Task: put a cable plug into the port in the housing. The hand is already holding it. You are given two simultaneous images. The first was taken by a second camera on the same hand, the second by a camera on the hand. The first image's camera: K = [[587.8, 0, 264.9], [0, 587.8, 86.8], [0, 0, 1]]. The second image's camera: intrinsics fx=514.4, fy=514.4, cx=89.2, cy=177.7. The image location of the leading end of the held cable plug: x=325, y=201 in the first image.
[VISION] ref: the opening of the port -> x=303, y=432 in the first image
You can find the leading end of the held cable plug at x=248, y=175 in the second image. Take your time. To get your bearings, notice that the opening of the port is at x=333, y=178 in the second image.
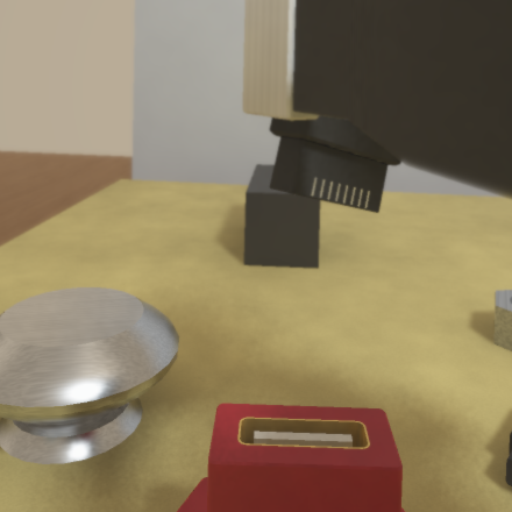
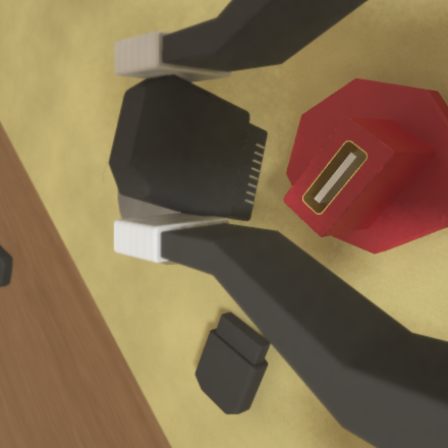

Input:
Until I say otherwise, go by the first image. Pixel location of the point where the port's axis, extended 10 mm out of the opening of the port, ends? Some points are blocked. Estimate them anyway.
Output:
x=304, y=385
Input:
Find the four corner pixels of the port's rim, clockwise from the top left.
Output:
x=241, y=418, x=362, y=422, x=368, y=448, x=239, y=443
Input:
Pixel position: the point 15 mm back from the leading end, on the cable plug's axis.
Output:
x=340, y=129
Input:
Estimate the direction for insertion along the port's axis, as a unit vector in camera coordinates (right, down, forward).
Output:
[-0.02, 1.00, 0.04]
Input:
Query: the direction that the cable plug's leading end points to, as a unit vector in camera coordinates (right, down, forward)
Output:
[-0.22, 0.96, -0.16]
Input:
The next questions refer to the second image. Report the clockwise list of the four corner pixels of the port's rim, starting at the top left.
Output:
x=348, y=139, x=368, y=155, x=319, y=215, x=301, y=198
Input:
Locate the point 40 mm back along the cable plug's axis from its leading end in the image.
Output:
x=140, y=132
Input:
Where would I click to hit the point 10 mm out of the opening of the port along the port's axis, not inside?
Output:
x=317, y=179
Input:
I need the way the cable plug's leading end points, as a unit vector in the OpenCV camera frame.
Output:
[0.80, 0.24, 0.55]
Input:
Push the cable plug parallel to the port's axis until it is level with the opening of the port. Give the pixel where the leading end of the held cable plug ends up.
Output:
x=339, y=170
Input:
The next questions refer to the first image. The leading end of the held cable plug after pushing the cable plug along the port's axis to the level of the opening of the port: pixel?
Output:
x=319, y=433
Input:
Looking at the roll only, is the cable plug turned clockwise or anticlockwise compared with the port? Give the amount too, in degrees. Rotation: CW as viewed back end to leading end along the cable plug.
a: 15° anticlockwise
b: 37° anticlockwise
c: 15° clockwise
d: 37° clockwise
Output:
b
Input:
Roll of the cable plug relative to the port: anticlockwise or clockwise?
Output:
Anticlockwise
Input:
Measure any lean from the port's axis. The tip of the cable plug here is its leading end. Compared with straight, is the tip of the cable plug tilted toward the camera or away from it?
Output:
The tip is tilted 13° toward the camera.
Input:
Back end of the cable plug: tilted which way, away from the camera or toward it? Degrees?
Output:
Away from the camera, 13°
